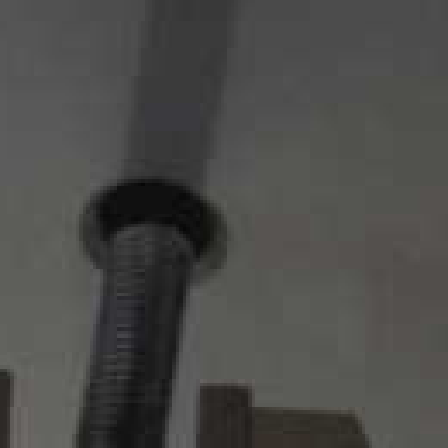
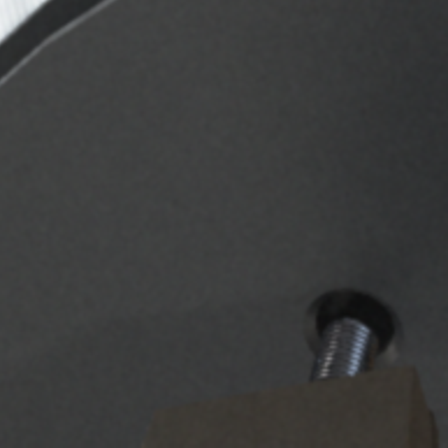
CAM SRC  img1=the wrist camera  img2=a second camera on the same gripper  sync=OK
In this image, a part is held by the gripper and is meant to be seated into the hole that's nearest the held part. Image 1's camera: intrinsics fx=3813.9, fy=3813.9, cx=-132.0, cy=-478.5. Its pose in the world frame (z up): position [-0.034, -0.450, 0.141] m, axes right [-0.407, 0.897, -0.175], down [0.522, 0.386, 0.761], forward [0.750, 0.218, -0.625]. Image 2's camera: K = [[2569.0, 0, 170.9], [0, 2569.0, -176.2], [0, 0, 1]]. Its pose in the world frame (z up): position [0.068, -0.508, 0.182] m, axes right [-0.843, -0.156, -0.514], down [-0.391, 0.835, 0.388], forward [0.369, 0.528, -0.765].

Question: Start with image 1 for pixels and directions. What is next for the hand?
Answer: It's lined up and straight, so push it straight in.
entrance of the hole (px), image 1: (153, 235)
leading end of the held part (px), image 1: (150, 253)
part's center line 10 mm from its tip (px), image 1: (126, 408)
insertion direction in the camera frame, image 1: [0.17, -0.51, 0.84]
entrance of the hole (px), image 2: (353, 332)
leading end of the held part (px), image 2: (350, 342)
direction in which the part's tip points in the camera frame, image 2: [0.22, -0.37, 0.90]
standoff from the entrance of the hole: 1 mm
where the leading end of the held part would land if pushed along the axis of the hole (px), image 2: (353, 332)
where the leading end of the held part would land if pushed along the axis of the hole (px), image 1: (153, 235)
